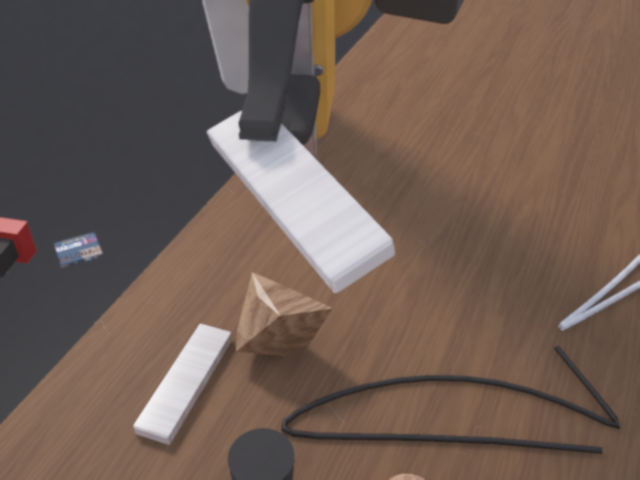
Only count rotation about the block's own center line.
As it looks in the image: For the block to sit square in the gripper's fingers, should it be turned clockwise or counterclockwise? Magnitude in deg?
Clockwise, 12.3 deg
